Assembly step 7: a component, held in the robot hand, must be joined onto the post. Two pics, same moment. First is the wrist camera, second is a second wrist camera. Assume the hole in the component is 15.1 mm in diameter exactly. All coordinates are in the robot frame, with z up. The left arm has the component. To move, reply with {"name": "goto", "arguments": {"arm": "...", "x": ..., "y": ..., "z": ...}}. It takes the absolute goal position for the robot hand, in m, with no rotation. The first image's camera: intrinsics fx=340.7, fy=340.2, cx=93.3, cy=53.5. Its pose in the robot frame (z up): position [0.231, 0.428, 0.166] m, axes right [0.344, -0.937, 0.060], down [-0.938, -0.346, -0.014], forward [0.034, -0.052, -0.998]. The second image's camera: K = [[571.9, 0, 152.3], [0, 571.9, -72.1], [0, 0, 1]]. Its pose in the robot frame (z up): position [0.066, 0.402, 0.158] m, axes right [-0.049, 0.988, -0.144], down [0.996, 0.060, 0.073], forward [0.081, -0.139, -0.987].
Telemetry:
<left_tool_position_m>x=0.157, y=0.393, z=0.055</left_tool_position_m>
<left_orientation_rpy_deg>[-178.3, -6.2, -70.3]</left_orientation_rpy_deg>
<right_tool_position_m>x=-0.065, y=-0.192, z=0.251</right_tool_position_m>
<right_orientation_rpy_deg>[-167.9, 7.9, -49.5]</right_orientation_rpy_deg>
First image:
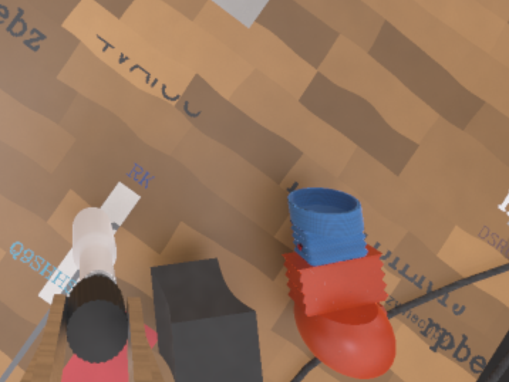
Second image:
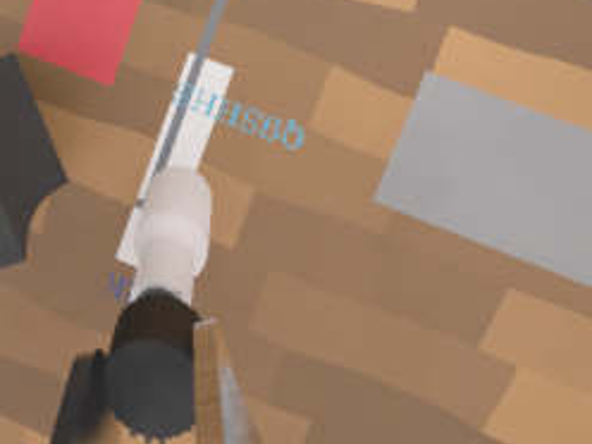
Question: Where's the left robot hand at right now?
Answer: x=0.157, y=0.393, z=0.055

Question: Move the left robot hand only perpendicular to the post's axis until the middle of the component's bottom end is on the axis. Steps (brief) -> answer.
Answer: Now at x=0.157, y=0.393, z=0.055
Move by x=0.000, y=-0.002, z=0.000
x: 0.157 + 0.000 = 0.157
y: 0.393 - 0.002 = 0.391
z: 0.055 + 0.000 = 0.055
So: {"name": "goto", "arguments": {"arm": "left", "x": 0.157, "y": 0.391, "z": 0.055}}

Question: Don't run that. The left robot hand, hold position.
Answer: {"name": "goto", "arguments": {"arm": "left", "x": 0.157, "y": 0.393, "z": 0.055}}
